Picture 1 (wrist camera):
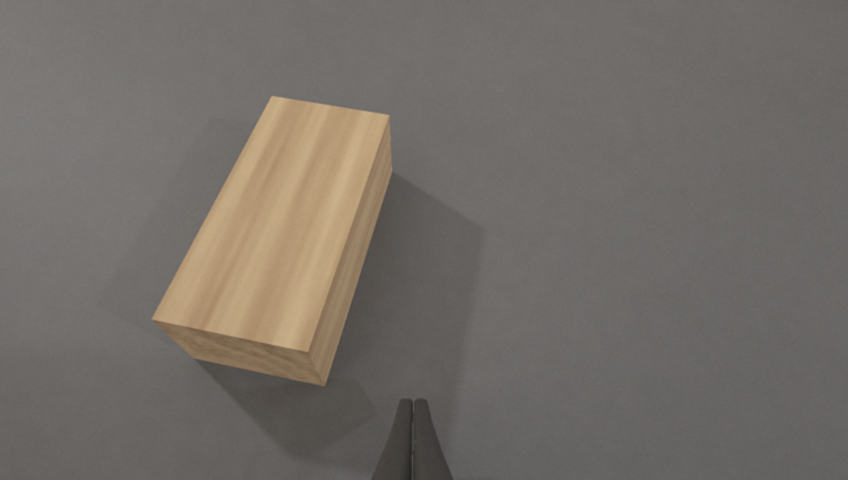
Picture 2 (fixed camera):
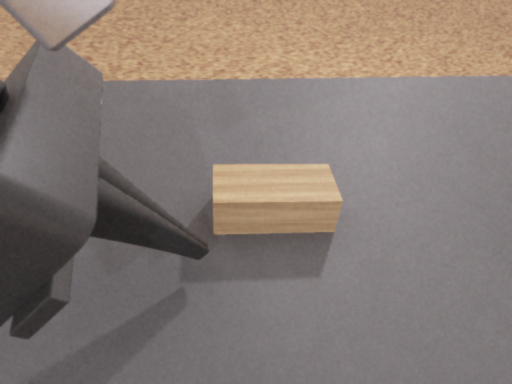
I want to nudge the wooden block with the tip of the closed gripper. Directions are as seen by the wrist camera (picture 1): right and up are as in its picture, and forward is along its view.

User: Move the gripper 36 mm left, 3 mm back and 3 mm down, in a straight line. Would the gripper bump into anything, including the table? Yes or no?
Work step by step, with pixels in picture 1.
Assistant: Path of the gripper's tip: (413, 413) to (254, 428)
Height above the table: 13 mm to 13 mm
Nothing is in the way.
Answer: No

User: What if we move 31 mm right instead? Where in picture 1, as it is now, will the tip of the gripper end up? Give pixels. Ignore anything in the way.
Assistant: (549, 413)

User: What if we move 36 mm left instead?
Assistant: (257, 413)

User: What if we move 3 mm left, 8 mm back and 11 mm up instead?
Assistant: (396, 374)
